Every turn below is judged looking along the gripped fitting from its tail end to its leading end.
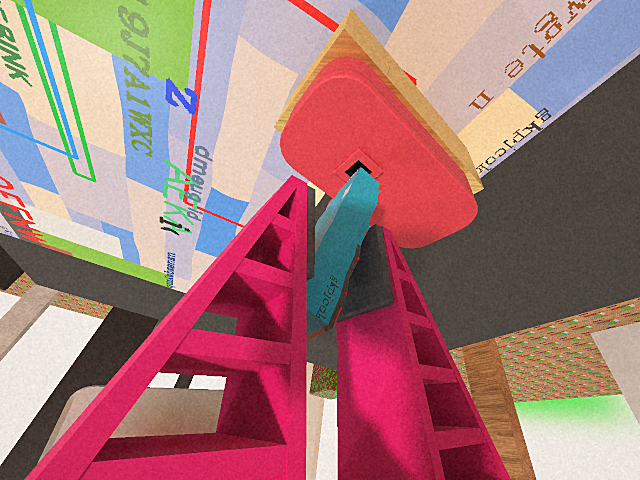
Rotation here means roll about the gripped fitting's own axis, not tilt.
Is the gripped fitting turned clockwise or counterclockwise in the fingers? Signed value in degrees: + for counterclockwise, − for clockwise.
7
